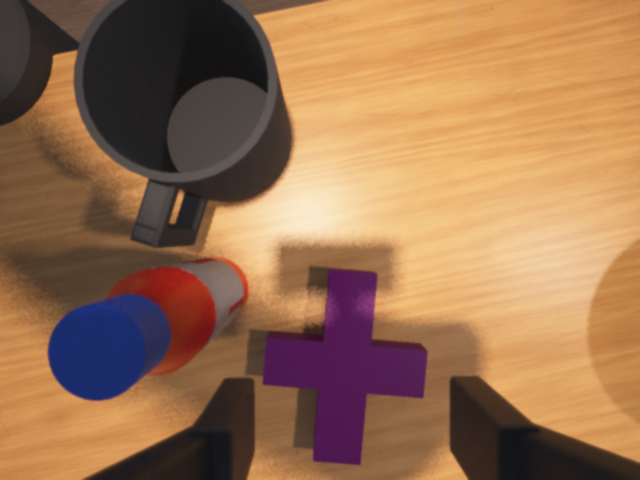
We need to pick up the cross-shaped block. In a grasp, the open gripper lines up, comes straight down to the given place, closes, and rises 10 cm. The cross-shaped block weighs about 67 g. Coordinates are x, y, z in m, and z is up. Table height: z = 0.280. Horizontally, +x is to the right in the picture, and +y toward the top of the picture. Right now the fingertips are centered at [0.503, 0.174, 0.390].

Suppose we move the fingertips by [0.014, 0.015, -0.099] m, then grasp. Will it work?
Yes.

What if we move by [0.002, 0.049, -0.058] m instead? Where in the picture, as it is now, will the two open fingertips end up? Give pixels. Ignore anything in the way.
[280, 249] and [406, 248]

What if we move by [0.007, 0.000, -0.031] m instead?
[286, 375] and [437, 374]

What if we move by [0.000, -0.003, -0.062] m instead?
[277, 356] and [400, 355]

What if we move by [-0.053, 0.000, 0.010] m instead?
[55, 436] and [272, 434]

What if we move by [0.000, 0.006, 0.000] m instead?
[255, 397] and [449, 396]

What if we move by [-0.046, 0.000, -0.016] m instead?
[132, 392] and [302, 391]
